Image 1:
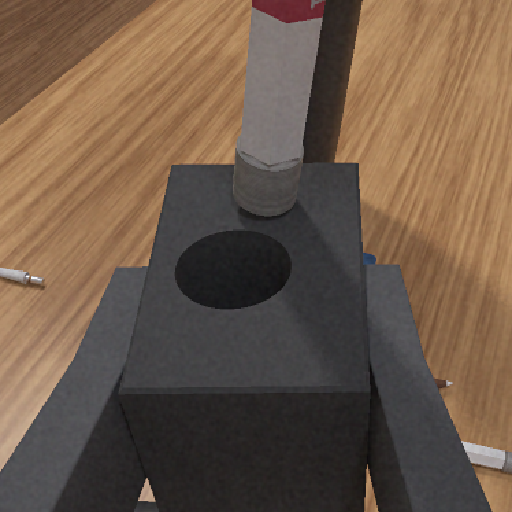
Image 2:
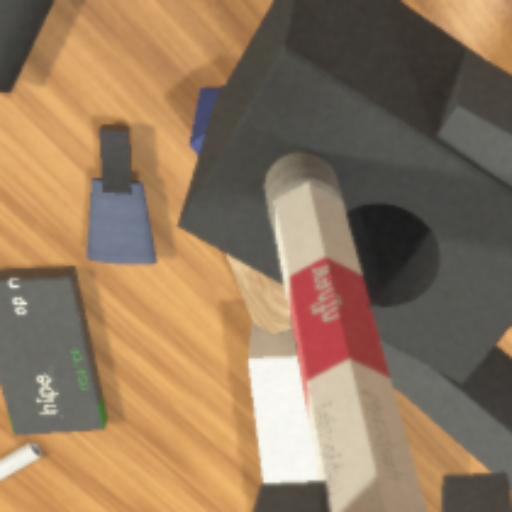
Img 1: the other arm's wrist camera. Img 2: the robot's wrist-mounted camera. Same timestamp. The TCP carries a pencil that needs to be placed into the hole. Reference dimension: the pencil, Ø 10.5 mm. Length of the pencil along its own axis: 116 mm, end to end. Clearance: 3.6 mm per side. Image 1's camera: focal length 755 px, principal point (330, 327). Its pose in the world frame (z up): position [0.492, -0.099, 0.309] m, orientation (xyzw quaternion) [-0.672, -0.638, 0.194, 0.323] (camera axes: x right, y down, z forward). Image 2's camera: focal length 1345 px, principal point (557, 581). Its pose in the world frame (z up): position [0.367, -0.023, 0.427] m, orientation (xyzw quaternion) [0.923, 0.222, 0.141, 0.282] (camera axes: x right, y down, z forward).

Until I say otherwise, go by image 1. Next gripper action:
Tilt the pencil's tail end 9° left and 7° away from the camera, pivoting on its leading end. Shift the pencil 6.1 mm left and 15.2 mm towards the camera. Then slide it straight in.

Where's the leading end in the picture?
(264, 197)

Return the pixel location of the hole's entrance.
(233, 267)

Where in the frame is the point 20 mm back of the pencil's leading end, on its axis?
(276, 96)

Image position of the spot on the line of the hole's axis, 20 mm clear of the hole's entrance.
(217, 155)

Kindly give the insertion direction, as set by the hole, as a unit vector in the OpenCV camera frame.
[0.01, 0.68, 0.73]

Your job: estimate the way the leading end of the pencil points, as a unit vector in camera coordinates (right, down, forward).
[-0.16, 0.59, 0.79]

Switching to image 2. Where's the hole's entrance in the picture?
(382, 256)

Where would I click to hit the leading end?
(301, 185)

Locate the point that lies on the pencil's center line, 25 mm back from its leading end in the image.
(318, 261)

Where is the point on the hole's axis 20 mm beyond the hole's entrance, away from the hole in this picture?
(376, 329)

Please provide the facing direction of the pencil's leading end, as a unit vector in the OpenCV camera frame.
[-0.23, -0.62, 0.75]

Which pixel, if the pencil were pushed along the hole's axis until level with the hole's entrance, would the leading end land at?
(301, 181)

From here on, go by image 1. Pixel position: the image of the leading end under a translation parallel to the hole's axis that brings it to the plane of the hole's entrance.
(264, 202)

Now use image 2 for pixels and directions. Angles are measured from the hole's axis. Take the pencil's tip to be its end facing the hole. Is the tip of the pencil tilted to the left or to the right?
The tip is tilted to the left.
